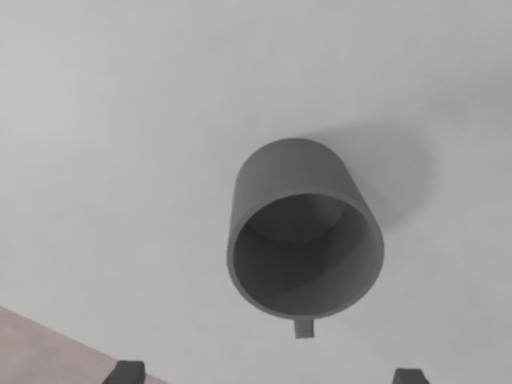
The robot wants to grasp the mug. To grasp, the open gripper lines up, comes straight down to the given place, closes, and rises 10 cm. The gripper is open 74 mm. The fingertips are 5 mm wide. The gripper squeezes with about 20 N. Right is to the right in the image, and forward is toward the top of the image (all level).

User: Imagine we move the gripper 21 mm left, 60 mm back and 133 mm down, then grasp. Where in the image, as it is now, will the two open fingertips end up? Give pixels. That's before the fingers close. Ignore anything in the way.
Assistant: (174, 271) and (286, 275)

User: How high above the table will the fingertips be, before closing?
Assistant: 44 mm

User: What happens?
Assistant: A finger hits the mug on the way in.
